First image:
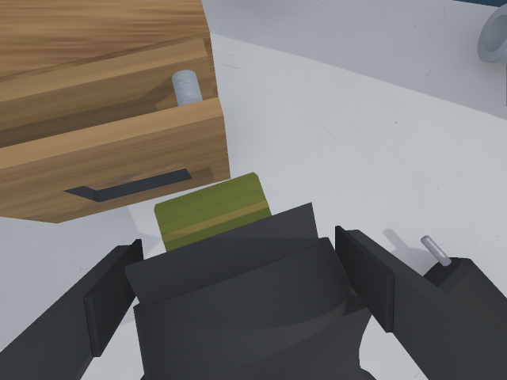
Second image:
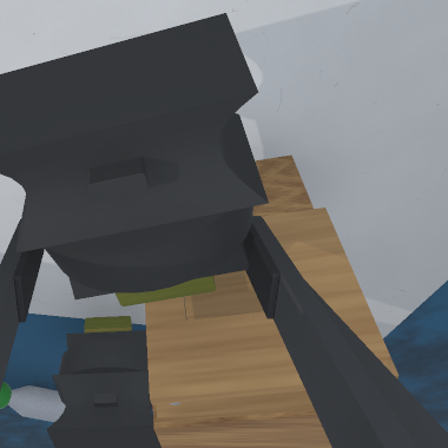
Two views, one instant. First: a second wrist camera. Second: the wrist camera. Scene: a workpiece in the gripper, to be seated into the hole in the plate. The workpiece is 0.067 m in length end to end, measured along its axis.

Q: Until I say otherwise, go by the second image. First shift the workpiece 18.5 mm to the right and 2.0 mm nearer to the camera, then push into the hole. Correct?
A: Not yet. Tilt the workpiece's rear end 3.8° to the right, pivoting on its leading end. Then make that move, and guide it straight in.
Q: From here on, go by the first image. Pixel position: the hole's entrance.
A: (136, 183)
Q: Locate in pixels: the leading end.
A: (208, 193)
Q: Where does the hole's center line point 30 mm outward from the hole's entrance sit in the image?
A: (160, 292)
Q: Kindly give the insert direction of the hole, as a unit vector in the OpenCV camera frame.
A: [-0.26, -0.95, 0.15]
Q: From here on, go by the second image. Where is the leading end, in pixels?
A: (165, 273)
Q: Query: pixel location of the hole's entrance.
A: (230, 284)
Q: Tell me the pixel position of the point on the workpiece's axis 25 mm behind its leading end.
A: (146, 217)
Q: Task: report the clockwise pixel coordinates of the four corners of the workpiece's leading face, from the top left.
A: (123, 257), (204, 241), (214, 291), (124, 306)
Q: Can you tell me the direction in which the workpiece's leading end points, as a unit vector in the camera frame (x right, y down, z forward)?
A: [0.27, 0.69, 0.67]
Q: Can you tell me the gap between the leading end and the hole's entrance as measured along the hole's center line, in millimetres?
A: 7.4
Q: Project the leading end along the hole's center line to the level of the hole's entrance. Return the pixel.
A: (169, 287)
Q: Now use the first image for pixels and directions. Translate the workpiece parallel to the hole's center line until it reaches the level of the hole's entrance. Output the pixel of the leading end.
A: (202, 168)
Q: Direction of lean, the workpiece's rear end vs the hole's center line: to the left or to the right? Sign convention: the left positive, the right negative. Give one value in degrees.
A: -3.8
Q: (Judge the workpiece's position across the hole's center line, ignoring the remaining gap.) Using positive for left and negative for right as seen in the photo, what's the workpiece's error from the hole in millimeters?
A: -18.6 mm
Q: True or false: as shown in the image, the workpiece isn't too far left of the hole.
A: True
